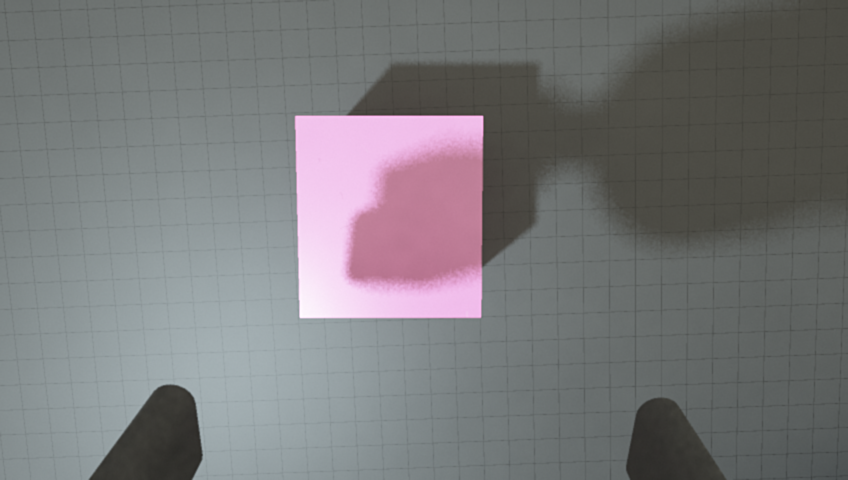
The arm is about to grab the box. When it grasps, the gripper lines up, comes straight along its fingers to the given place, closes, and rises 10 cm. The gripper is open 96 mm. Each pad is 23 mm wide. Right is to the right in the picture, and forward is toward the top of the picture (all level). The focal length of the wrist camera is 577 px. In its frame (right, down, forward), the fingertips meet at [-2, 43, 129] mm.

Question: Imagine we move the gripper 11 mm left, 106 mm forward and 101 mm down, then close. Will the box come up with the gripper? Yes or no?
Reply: No
